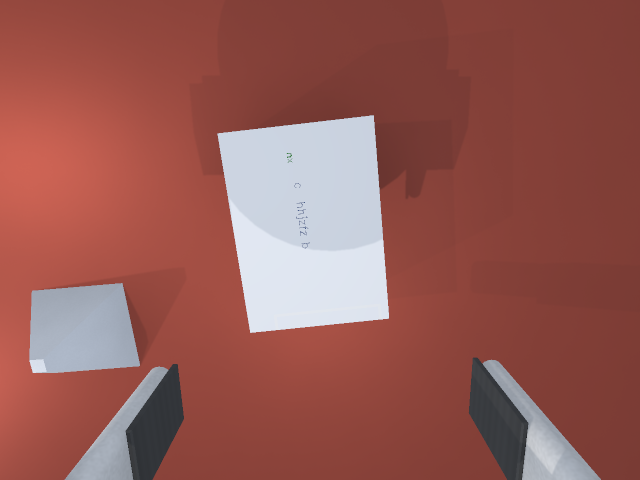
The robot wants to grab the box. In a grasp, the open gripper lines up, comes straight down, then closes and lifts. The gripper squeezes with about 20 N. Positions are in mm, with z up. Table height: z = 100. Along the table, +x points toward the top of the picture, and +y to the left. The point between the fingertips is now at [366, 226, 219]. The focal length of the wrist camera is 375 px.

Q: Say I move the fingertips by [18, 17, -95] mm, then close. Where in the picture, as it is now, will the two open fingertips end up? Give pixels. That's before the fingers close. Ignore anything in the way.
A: [212, 240] and [362, 237]

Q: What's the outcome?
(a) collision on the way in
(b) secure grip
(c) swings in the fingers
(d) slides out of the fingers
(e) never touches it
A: a
